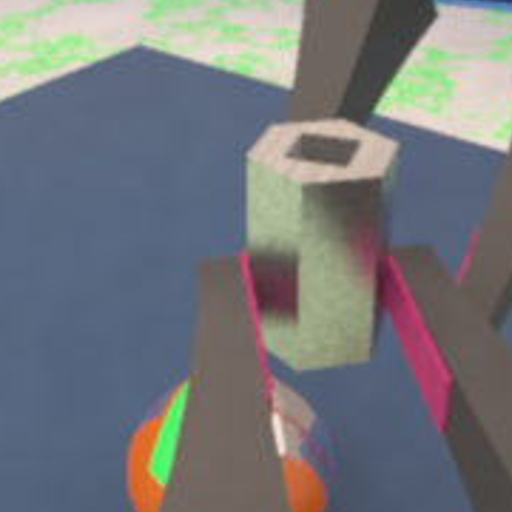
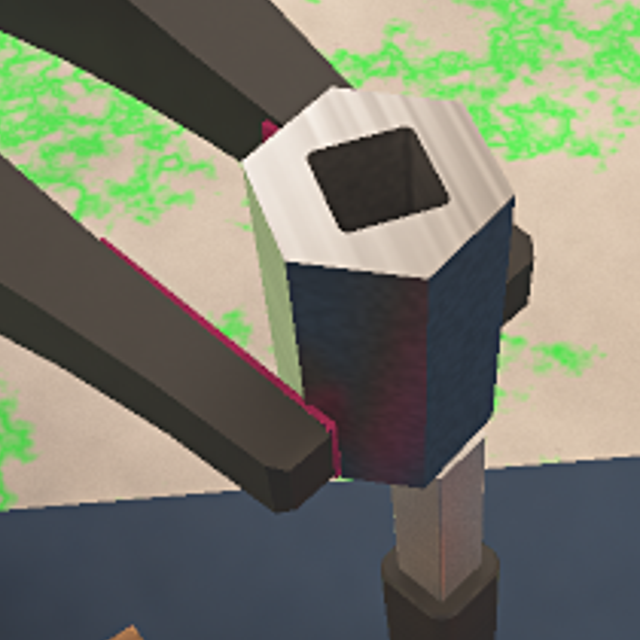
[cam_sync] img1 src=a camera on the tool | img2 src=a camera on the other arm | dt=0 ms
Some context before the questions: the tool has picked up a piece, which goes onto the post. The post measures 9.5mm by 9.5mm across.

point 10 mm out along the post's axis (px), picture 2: [434, 390]
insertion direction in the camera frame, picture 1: [-0.01, 0.89, 0.45]
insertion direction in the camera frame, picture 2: [0.03, 0.48, 0.88]
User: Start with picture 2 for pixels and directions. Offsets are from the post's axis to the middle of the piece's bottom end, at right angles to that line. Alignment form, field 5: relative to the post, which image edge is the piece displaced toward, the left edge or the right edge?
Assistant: Left edge
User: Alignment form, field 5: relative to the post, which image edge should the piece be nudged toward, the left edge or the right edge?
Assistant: Right edge
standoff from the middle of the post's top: 20.5 mm
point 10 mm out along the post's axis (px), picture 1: [255, 391]
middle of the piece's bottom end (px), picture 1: [317, 328]
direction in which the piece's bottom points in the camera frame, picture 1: [0.00, 0.91, 0.42]
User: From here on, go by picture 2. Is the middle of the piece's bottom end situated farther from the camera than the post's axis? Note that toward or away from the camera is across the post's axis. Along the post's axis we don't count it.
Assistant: no
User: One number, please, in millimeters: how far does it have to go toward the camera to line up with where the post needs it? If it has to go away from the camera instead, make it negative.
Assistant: -9.3 mm
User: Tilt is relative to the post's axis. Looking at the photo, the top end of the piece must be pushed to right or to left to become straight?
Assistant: left
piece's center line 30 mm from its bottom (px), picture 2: [378, 205]
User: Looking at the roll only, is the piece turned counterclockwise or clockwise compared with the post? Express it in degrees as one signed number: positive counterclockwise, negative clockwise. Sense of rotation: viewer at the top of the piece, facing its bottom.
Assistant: -26
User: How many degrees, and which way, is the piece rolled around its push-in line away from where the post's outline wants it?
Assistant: 26° clockwise.
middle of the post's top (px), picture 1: [254, 435]
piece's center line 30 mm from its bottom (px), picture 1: [322, 168]
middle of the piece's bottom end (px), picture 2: [385, 404]
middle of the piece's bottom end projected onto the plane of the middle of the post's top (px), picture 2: [395, 501]
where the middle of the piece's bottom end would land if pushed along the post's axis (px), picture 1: [311, 418]
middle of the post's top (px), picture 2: [435, 436]
